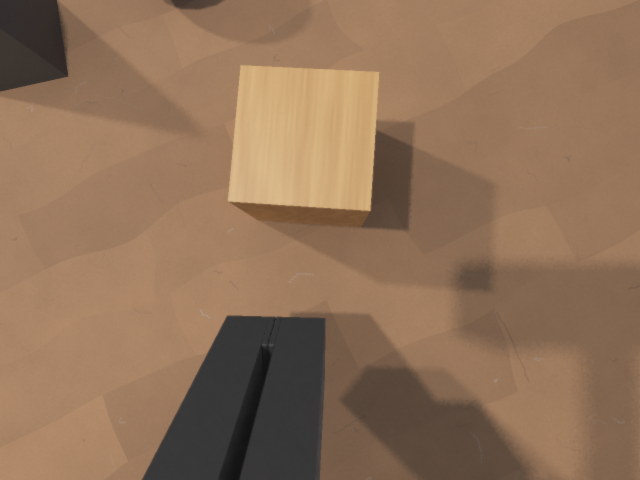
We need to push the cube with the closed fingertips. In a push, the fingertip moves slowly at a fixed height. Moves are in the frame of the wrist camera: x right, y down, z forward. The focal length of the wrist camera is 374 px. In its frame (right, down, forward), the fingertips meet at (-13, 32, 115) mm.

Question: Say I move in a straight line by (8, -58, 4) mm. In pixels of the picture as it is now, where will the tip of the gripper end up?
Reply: (304, 158)

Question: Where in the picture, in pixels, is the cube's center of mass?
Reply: (309, 157)

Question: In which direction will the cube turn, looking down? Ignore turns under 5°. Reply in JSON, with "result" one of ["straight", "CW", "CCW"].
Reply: {"result": "straight"}
